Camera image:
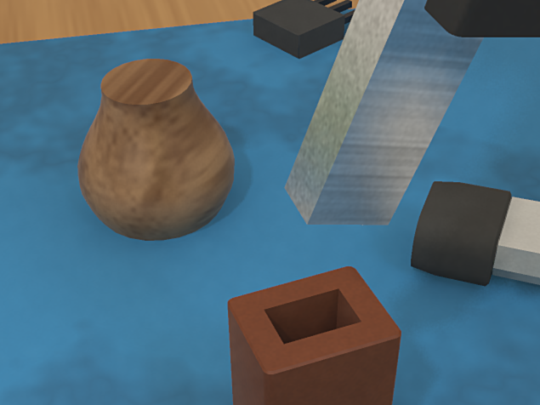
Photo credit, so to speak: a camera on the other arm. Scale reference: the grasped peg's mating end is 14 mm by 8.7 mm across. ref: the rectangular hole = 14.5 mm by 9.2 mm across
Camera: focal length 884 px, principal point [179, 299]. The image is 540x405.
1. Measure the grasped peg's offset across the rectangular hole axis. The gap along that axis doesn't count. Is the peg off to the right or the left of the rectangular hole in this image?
The right
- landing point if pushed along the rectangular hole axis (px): [329, 336]
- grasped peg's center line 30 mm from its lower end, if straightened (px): [346, 16]
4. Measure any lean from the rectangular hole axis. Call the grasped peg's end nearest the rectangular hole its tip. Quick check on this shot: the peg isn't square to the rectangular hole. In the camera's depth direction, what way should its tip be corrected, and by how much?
Away from the camera, 3.8°
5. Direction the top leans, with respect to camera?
Away from the camera.
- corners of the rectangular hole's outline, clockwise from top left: [263, 309], [338, 288], [361, 321], [283, 344]
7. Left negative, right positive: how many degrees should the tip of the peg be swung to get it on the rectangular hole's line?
18.2°
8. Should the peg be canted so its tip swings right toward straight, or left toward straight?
Right
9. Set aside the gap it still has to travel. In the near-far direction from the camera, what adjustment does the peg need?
Move it farther from the camera.
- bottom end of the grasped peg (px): [336, 206]
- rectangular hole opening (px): [312, 315]
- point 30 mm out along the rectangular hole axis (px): [316, 174]
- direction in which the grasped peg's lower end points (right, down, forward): [-0.24, 0.72, 0.65]
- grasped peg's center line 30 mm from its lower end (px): [420, 21]
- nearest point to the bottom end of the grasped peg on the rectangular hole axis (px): [316, 186]
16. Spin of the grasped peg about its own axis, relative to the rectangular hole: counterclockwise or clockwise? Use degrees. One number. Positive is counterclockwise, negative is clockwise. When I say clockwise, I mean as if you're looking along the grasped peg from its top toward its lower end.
0.0
